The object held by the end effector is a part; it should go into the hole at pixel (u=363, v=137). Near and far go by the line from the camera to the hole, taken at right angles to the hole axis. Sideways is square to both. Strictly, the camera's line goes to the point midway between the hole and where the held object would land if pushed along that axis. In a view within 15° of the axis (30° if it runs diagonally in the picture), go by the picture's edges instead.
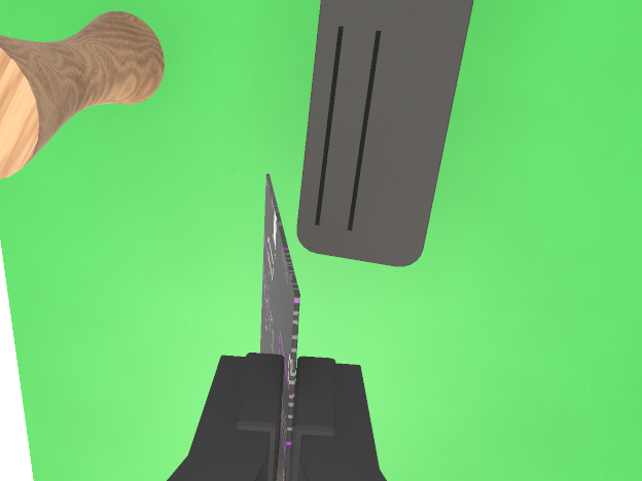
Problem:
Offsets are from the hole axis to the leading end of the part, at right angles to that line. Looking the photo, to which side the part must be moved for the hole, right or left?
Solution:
Right

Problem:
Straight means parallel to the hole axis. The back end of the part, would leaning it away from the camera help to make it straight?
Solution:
Yes

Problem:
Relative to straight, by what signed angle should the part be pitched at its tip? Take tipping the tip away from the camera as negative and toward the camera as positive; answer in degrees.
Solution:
+11°

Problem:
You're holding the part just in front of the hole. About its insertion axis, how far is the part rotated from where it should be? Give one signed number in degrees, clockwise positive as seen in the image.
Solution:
-3°

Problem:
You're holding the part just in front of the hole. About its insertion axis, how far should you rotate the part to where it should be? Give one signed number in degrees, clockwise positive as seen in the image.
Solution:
+3°

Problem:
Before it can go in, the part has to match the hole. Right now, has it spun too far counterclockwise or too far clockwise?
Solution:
counterclockwise

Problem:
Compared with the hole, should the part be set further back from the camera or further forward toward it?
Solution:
Further forward

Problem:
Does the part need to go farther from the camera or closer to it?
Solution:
Closer to the camera, by 42.6 mm.

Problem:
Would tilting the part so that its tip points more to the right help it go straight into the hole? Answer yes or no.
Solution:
yes
